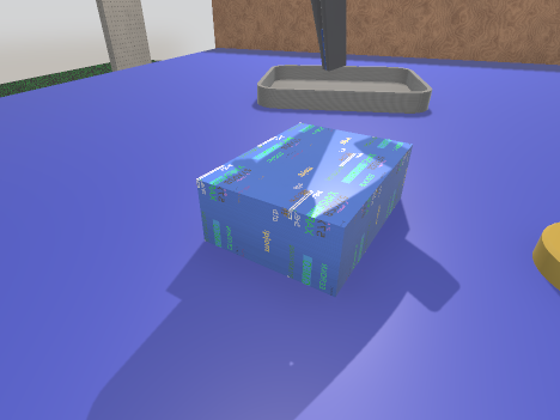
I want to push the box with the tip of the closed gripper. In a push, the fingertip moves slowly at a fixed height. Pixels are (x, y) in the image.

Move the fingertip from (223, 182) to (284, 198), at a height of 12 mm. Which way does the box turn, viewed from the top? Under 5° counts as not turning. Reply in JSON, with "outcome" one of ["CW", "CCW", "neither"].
{"outcome": "neither"}
